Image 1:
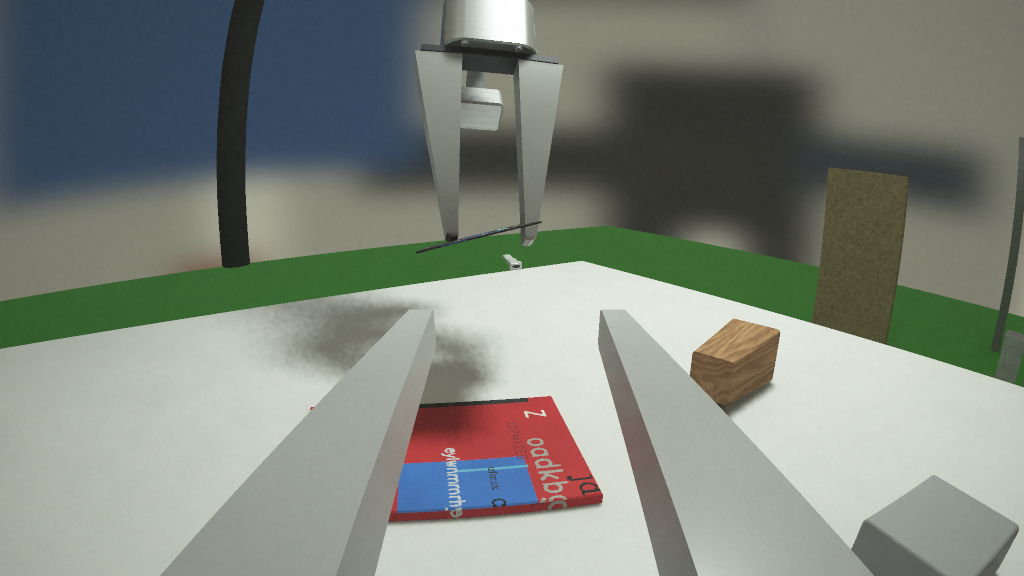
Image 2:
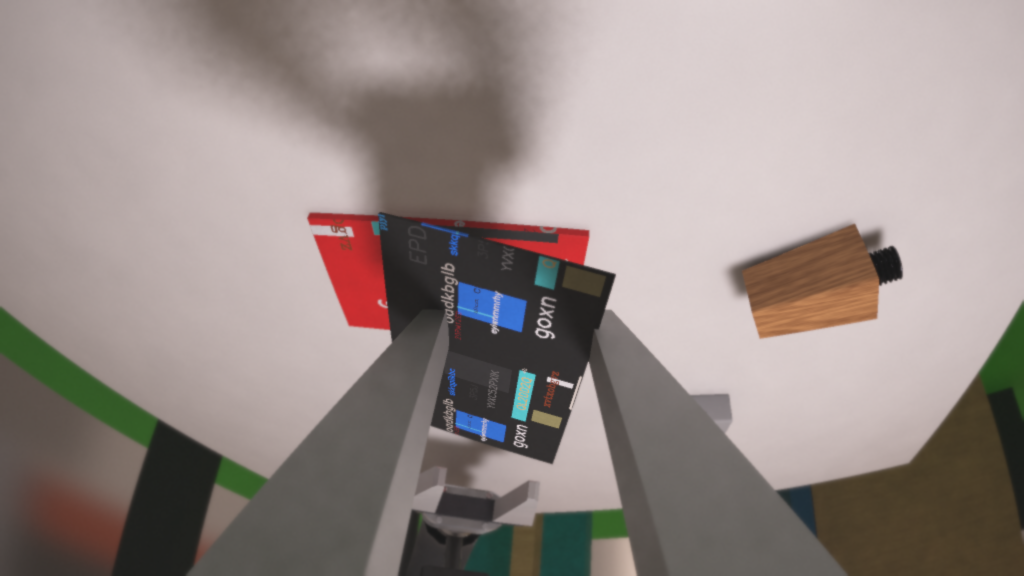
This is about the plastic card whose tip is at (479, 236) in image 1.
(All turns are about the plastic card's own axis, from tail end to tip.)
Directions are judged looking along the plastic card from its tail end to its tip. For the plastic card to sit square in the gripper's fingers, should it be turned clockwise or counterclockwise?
counterclockwise

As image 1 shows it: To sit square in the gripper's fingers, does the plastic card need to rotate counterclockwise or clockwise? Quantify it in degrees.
clockwise, 16 degrees
